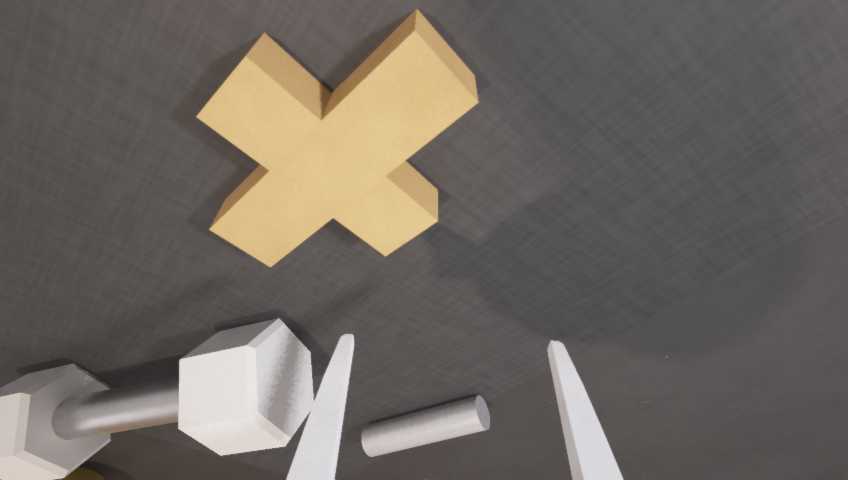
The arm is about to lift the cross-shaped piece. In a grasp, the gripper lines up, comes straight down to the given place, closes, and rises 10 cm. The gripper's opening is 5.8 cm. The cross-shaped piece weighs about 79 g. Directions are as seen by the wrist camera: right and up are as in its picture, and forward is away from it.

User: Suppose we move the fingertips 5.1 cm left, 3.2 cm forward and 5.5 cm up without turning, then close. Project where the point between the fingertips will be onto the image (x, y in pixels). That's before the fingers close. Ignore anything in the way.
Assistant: (306, 173)

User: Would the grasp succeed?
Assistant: No.

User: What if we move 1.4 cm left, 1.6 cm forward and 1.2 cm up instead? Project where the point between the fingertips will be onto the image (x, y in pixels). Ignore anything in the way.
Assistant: (407, 295)

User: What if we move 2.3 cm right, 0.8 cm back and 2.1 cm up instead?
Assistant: (535, 272)

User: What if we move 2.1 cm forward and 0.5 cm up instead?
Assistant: (447, 313)

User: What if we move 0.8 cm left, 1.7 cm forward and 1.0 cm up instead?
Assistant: (423, 299)

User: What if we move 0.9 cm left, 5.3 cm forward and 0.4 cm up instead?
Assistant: (421, 303)

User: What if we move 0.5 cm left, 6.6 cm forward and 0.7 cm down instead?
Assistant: (430, 323)

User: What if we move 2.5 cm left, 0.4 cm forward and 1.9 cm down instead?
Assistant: (369, 399)
